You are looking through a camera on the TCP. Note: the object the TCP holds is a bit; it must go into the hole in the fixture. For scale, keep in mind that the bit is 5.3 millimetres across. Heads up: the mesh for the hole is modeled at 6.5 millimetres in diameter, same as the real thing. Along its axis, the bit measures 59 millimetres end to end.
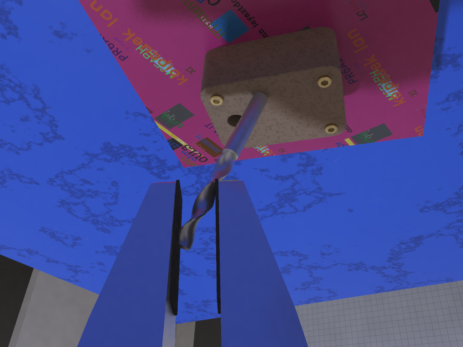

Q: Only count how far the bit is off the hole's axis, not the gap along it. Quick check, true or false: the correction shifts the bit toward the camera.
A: False
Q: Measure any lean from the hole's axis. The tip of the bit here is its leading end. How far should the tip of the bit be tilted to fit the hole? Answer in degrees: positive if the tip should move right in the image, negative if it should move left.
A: -21°
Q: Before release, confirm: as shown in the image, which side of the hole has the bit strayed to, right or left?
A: Right
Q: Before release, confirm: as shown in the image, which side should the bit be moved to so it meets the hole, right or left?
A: Left
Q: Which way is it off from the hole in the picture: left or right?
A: Right
